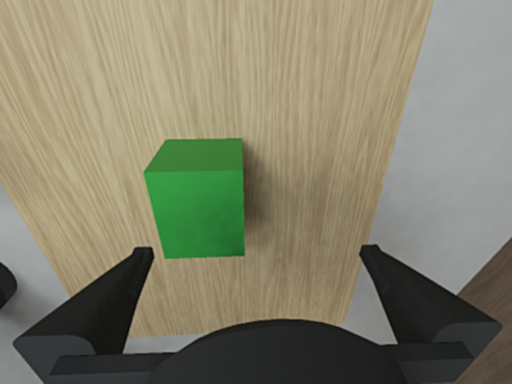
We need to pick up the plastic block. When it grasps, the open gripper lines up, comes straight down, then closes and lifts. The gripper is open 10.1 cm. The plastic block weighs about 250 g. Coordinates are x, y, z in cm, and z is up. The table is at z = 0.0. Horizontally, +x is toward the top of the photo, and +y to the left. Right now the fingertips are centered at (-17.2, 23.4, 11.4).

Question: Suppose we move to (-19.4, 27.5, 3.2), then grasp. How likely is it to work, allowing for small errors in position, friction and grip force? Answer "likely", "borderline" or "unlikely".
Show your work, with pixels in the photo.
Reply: Open fingertips: (135, 198) and (264, 198)
Their height above the table: 3.2 cm
Way in: clear.
The fingers overlap it by 2.7 cm from their tips.
Width at the pads: 6.1 cm
Once gripped, the pads press on it head-on.
Weight: about 250 g
Center of mass: (204, 196), 0.1 cm horizontally from the middle of where it's gripped
The pads can hold that.
Answer: likely
